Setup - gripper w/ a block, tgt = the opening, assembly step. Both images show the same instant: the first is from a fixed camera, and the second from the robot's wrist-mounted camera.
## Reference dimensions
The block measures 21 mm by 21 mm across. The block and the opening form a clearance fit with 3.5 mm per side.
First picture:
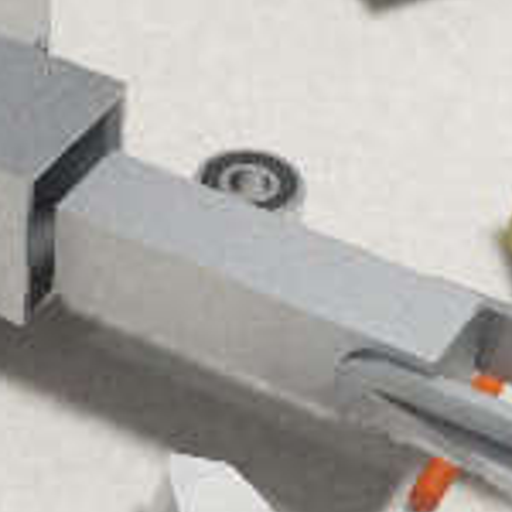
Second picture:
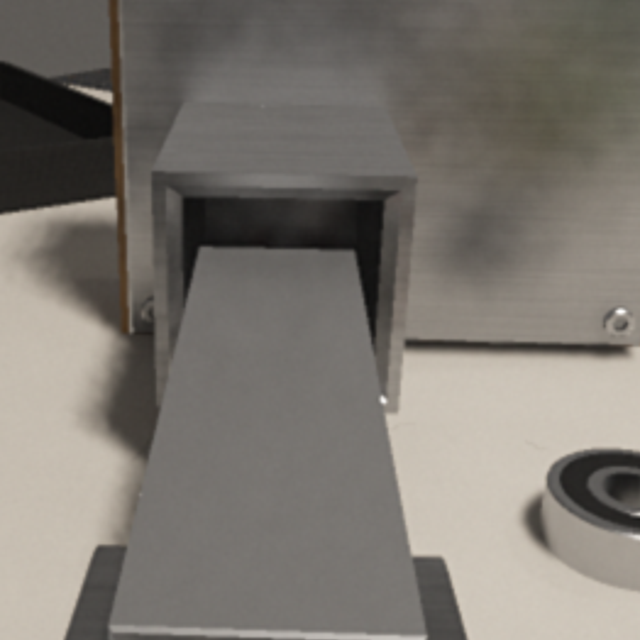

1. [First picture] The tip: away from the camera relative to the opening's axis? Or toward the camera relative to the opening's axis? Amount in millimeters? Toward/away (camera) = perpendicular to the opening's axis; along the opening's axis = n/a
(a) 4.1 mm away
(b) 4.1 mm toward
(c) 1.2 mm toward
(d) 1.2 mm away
d
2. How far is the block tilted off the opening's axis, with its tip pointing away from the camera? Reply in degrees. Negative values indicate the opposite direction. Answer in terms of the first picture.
0.1
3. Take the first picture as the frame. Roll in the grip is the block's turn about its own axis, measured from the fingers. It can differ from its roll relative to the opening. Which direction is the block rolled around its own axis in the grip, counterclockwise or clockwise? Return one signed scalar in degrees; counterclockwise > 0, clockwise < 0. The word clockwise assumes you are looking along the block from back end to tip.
0.0
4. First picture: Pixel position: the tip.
[82, 219]
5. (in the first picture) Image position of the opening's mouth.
[75, 204]
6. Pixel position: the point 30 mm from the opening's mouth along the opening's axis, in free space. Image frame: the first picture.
[211, 260]
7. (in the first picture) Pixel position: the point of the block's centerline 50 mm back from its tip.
[312, 315]
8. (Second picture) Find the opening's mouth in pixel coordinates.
[280, 298]
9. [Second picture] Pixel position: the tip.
[275, 319]
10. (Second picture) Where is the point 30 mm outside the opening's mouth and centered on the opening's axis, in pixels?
[279, 393]
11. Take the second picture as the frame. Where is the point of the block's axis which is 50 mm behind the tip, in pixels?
[269, 519]
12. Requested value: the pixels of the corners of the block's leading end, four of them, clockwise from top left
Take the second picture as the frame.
[200, 246], [354, 249], [346, 388], [200, 384]
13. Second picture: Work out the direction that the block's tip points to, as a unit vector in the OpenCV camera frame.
[0.04, -0.39, 0.92]
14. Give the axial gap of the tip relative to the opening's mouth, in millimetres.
1.9 mm
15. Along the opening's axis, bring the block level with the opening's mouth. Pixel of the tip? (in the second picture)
[275, 313]
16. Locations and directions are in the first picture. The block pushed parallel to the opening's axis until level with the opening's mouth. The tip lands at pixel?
[73, 216]
